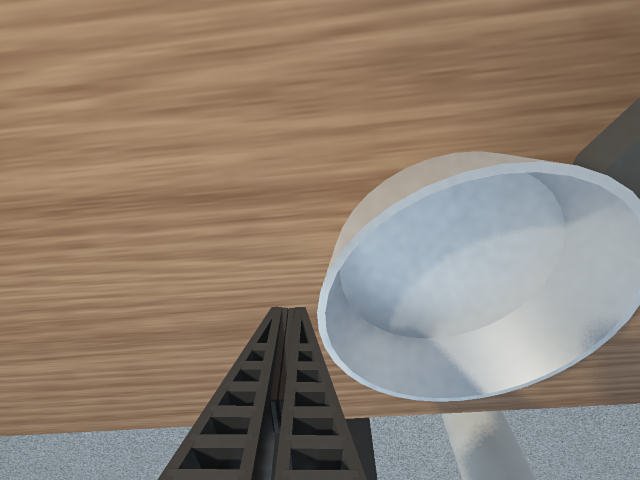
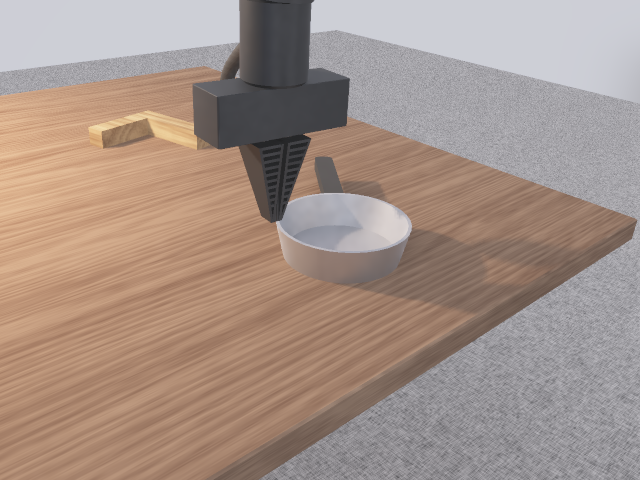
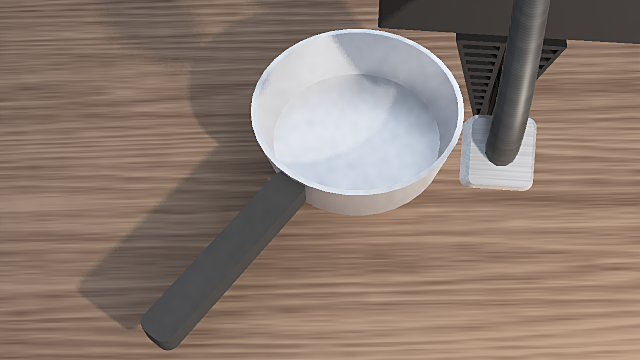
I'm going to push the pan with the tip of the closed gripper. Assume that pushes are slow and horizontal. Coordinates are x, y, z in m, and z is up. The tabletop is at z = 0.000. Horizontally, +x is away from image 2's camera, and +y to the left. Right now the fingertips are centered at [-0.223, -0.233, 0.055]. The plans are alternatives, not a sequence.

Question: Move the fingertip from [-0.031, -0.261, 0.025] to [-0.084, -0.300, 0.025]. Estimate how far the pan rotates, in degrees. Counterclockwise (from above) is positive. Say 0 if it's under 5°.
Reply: -16

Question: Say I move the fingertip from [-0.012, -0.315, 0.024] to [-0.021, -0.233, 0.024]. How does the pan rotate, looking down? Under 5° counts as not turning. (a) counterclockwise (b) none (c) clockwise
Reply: a

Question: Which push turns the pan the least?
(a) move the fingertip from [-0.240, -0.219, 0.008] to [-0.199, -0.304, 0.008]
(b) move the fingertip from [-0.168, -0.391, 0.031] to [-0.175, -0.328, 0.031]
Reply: (b)

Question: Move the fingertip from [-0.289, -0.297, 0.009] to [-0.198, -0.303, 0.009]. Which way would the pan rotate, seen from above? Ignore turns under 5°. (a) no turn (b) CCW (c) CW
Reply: a

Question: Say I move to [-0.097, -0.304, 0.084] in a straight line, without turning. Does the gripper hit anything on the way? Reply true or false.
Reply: false

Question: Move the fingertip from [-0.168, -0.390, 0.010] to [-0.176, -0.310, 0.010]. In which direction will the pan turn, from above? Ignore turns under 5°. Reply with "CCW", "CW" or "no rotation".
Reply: no rotation

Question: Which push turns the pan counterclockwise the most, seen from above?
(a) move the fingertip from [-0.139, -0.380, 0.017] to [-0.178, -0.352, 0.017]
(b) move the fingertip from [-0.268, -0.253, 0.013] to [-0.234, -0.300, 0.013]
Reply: (b)
